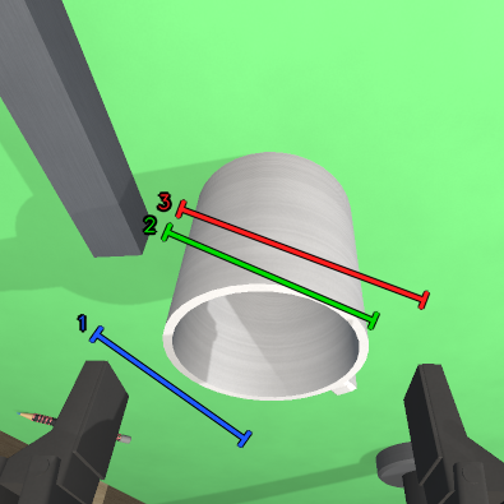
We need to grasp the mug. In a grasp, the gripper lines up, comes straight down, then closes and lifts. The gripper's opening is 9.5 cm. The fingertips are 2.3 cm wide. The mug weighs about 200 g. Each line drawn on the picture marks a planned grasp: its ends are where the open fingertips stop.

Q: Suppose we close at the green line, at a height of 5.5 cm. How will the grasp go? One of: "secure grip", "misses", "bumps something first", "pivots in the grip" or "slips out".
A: secure grip
